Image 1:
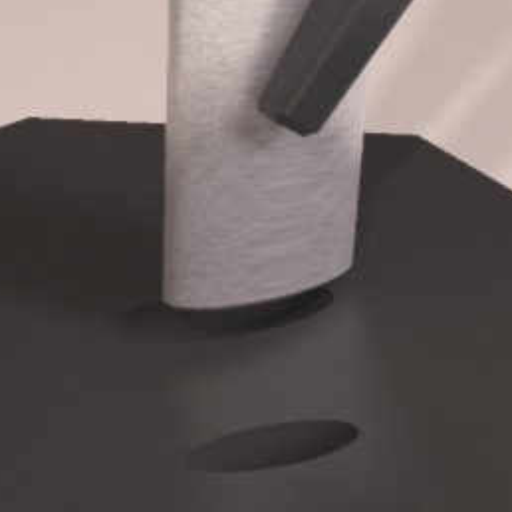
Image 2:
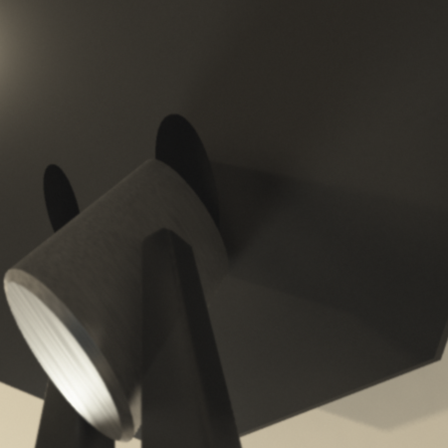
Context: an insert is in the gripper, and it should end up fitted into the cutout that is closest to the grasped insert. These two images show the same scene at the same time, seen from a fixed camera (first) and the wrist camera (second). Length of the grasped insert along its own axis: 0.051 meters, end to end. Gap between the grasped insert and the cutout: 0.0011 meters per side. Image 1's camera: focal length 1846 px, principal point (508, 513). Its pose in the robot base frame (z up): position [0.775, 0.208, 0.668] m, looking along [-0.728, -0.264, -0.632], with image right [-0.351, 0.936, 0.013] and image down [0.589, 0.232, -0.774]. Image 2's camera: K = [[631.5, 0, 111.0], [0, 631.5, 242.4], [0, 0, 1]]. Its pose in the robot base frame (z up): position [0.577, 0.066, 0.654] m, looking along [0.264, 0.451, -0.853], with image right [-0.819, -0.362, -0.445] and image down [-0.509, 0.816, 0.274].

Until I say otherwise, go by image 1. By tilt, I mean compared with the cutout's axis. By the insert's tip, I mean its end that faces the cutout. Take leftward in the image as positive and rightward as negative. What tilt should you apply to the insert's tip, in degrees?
-7°
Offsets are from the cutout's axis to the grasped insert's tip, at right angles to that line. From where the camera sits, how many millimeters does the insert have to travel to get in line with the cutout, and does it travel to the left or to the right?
5.1 mm, to the left
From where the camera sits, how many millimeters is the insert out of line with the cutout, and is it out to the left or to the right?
5.1 mm, to the right
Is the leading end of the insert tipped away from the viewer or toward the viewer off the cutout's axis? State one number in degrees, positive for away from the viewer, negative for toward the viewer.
-2
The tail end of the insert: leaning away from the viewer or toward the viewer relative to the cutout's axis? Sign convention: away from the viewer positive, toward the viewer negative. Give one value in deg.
2
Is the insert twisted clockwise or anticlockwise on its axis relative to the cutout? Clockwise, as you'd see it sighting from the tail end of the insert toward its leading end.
anticlockwise
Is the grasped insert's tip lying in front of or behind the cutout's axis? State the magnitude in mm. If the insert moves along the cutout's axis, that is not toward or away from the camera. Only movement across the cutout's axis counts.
0.8 mm behind
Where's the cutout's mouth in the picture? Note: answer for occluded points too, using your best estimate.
(221, 312)
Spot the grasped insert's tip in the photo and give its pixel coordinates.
(259, 287)
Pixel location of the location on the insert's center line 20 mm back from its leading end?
(267, 141)
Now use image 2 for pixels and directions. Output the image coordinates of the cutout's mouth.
(187, 188)
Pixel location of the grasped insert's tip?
(187, 217)
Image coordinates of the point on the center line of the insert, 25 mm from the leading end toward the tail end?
(141, 273)
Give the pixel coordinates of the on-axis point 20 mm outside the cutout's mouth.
(146, 212)
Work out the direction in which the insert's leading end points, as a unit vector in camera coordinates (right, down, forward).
[0.40, -0.39, 0.83]
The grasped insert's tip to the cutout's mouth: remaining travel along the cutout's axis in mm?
2.8 mm
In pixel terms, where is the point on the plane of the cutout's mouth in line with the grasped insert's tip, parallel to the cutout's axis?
(192, 214)
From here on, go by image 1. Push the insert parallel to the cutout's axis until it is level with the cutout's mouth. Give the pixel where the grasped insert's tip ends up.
(261, 306)
